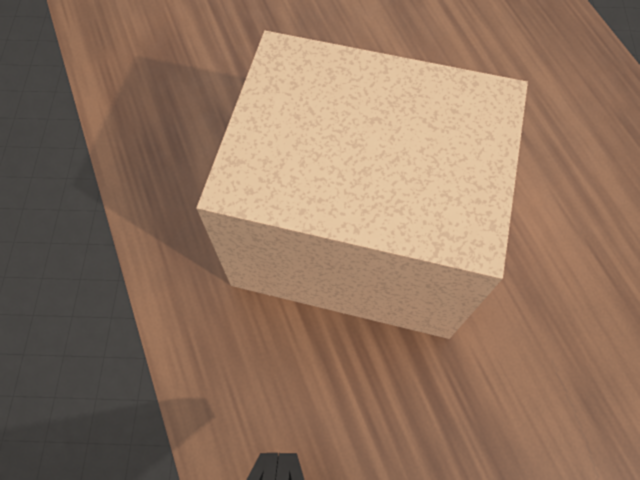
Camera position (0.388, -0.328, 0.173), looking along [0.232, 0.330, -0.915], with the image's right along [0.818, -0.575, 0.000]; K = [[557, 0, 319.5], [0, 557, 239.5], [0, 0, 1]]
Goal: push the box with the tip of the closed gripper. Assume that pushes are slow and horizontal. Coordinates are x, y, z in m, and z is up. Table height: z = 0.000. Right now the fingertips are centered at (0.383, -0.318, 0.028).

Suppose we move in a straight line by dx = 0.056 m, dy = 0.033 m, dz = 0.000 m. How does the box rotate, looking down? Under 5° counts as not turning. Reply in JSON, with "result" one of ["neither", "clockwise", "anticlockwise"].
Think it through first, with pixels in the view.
The push goes from (278, 460) to (379, 236).
In the view, it goes mostly up.
The center of mass is at (363, 194).
The push's line passes right of the center of mass.
Pushing up, right of the center of mass, turns it counterclockwise.
Answer: {"result": "anticlockwise"}
